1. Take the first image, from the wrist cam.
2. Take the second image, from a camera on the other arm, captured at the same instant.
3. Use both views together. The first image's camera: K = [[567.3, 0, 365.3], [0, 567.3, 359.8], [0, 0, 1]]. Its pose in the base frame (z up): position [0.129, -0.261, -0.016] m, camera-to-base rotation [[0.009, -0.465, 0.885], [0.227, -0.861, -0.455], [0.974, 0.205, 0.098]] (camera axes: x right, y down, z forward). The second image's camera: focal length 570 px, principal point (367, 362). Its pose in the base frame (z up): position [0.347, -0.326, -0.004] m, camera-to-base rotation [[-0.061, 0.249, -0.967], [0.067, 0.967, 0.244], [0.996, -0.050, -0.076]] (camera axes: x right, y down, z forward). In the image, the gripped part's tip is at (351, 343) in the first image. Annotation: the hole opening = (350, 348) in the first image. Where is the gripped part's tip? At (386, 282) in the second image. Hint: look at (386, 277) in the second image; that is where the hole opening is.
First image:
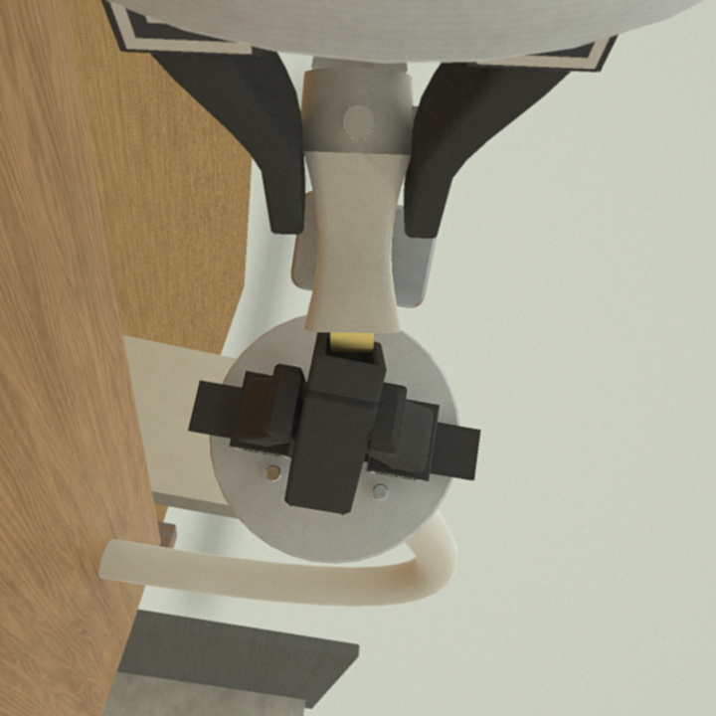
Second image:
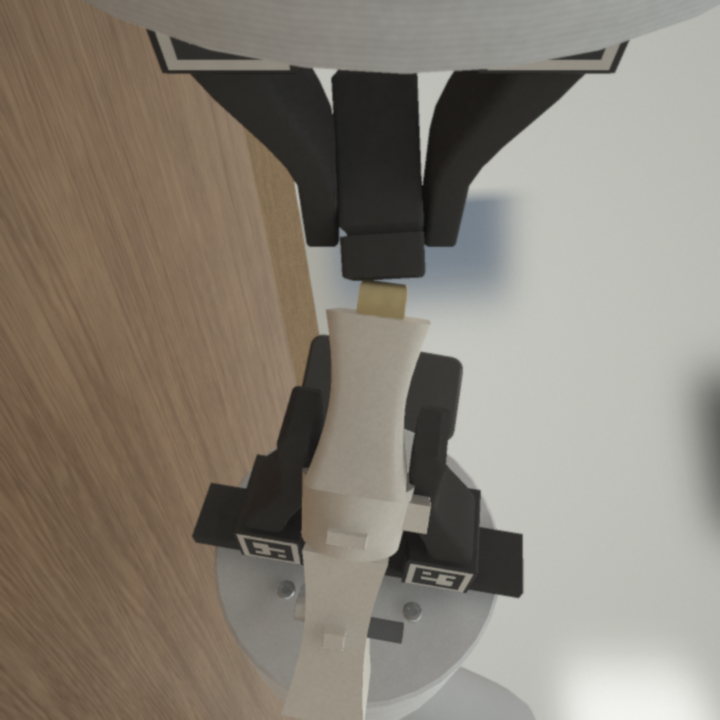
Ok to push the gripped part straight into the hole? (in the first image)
Not yet. Tilt the gripped part's tail end 11° to the right, pivoting on its tip. Move the gripped part 1 mm nearer to the camera. Then push it straight in.
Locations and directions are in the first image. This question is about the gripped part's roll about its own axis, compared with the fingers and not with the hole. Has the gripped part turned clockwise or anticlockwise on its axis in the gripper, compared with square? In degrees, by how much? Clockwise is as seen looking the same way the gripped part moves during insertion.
0°
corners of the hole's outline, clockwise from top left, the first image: (327, 334), (372, 343), (375, 364), (325, 354)
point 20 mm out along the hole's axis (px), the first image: (371, 256)
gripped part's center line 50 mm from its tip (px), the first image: (358, 84)
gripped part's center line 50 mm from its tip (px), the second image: (351, 530)
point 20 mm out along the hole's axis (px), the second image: (390, 381)
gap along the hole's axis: 1 mm
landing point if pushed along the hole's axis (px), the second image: (385, 277)
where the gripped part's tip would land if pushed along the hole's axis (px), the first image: (350, 347)
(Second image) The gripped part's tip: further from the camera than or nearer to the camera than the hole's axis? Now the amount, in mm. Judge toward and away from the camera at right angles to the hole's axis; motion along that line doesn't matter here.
nearer, 1 mm
